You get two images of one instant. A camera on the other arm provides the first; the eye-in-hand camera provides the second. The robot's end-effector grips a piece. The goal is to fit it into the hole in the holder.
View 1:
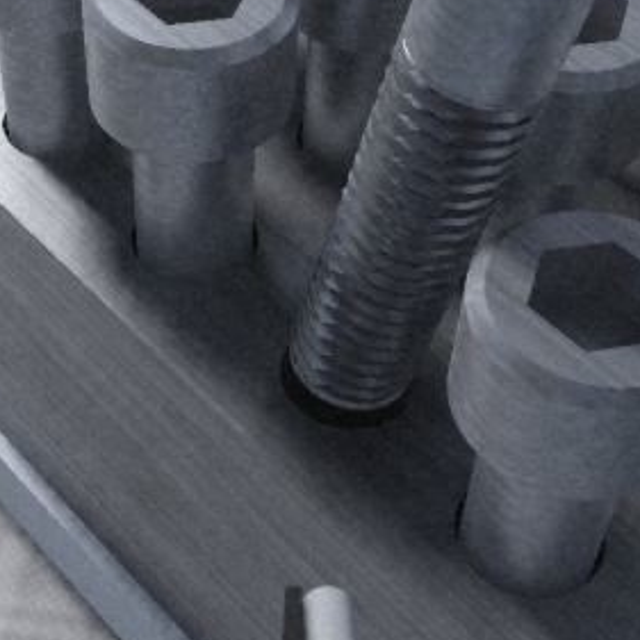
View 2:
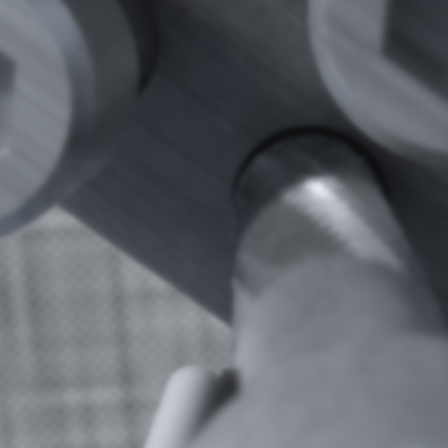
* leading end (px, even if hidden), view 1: [350, 359]
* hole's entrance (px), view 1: [348, 372]
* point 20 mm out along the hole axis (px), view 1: [357, 288]
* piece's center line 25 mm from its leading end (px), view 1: [393, 256]
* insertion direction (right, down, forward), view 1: [-0.01, 0.66, 0.75]
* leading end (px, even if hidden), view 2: [307, 208]
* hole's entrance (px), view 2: [311, 203]
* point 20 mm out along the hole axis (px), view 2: [289, 239]
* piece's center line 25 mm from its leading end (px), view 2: [318, 255]
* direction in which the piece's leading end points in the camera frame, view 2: [-0.18, -0.11, 0.98]
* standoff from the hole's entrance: 3 mm
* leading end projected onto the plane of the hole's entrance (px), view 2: [311, 203]
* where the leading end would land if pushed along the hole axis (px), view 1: [348, 372]
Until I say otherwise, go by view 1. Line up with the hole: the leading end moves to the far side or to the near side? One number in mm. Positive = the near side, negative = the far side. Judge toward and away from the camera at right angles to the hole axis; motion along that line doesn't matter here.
0
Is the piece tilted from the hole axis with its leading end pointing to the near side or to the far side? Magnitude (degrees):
1 degree to the far side
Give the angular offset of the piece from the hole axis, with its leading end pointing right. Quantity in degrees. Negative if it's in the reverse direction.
-10
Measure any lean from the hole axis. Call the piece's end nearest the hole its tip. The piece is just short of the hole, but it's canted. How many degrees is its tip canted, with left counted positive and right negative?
+10°
